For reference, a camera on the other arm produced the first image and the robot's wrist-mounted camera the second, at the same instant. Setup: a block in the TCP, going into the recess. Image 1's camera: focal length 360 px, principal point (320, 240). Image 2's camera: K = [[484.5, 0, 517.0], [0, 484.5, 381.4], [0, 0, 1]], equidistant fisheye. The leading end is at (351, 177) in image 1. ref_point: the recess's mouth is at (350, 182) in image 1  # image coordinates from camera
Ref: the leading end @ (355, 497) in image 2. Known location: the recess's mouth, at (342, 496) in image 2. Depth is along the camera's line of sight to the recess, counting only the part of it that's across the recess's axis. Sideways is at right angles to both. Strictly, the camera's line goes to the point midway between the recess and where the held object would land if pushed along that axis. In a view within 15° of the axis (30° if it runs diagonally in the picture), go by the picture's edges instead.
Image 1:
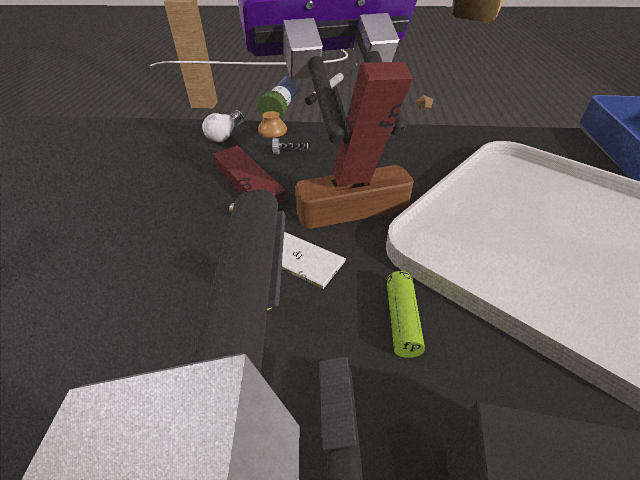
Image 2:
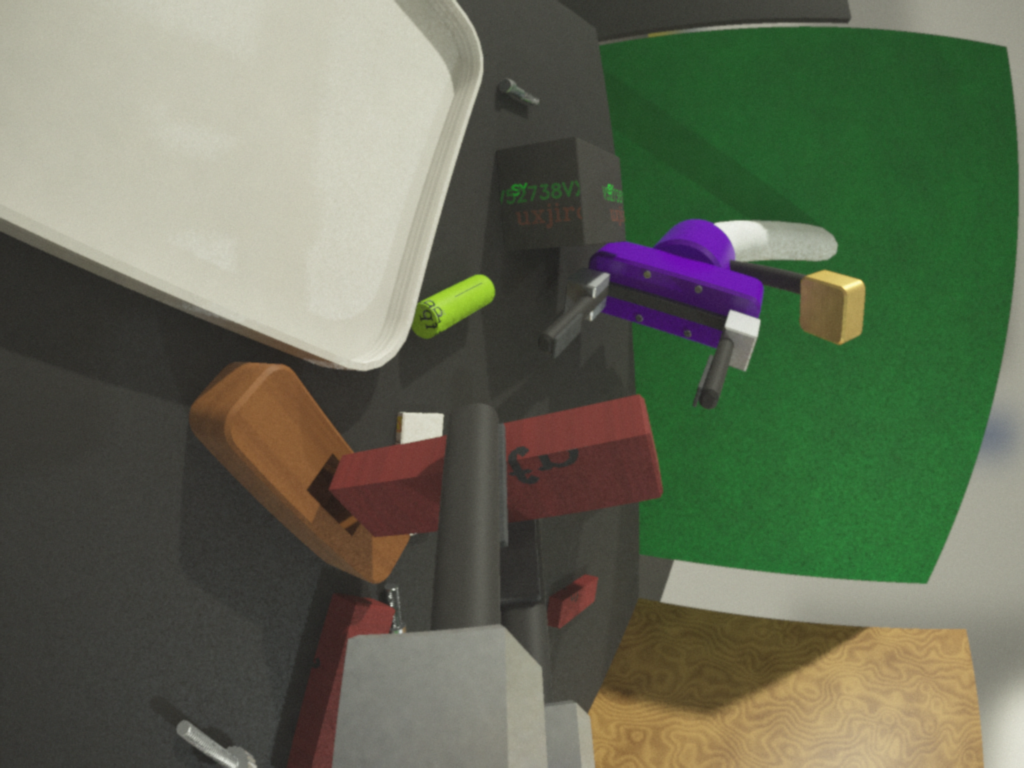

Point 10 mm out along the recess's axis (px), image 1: (351, 170)
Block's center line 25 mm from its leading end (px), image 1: (359, 153)
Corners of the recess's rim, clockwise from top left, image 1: (331, 180), (363, 174), (370, 185), (336, 191)
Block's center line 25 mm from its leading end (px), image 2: (428, 487)
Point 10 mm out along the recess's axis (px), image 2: (365, 503)
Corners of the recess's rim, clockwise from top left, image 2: (332, 452), (373, 501), (352, 536), (306, 490)
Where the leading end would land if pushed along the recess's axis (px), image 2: (344, 494)
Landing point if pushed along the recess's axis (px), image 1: (350, 183)
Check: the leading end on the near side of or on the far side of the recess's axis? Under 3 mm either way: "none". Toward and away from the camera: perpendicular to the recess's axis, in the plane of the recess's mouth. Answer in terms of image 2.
none
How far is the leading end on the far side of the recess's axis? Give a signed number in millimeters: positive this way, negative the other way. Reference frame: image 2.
+1
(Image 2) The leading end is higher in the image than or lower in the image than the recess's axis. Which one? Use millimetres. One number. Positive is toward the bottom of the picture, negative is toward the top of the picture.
-1
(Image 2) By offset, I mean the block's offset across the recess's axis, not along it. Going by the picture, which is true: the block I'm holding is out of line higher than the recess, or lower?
higher
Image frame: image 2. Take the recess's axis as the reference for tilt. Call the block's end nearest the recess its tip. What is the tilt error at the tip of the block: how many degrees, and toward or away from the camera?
5.1° toward the camera
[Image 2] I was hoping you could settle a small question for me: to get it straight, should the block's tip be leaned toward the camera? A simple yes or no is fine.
No
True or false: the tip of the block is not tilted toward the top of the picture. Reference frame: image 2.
True
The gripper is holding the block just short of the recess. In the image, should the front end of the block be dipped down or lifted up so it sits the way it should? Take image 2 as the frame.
up
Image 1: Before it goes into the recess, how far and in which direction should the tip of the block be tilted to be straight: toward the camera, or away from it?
17.5° toward the camera
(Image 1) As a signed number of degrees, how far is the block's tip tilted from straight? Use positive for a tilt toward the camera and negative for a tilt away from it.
-17.5°
